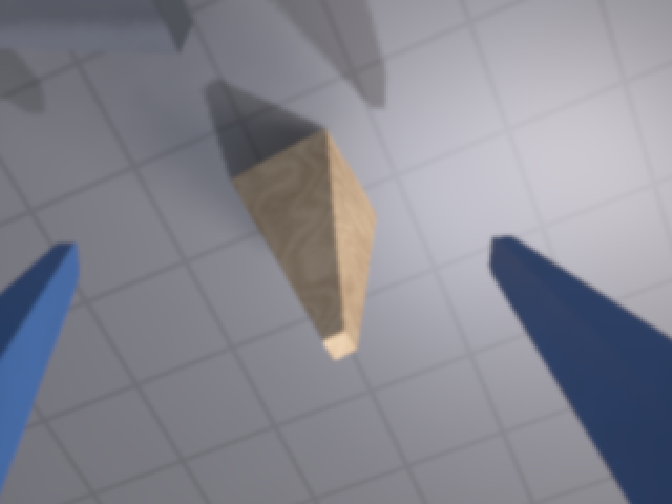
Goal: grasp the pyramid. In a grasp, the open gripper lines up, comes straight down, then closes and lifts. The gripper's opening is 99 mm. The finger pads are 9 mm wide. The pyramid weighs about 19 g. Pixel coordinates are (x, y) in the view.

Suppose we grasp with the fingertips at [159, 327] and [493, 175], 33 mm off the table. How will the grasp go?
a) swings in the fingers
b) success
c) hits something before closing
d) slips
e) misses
b
